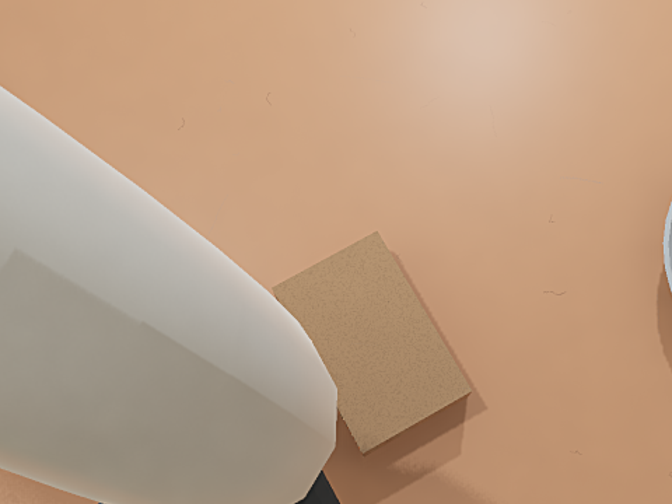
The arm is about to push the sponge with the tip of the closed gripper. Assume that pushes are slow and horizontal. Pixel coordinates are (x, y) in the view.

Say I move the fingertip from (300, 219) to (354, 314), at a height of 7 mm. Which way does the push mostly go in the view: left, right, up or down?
down

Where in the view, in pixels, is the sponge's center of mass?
(370, 343)

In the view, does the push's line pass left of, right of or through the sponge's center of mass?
Through it

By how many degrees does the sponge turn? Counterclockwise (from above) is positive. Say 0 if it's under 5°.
0
